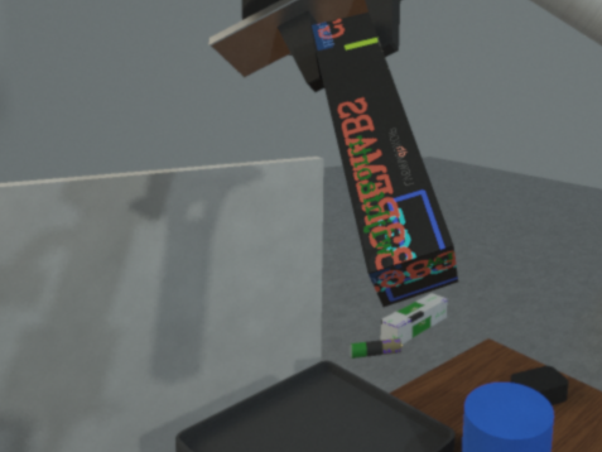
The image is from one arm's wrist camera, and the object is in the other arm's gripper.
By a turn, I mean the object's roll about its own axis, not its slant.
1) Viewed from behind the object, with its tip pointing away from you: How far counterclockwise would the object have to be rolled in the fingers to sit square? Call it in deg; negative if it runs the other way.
-18
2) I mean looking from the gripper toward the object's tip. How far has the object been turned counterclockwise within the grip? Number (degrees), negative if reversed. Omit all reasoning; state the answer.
18
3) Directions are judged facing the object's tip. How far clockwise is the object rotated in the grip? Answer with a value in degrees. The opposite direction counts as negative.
18
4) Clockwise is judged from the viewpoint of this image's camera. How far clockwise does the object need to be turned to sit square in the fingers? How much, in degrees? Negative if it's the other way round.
-18
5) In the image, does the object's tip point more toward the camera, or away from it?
Toward
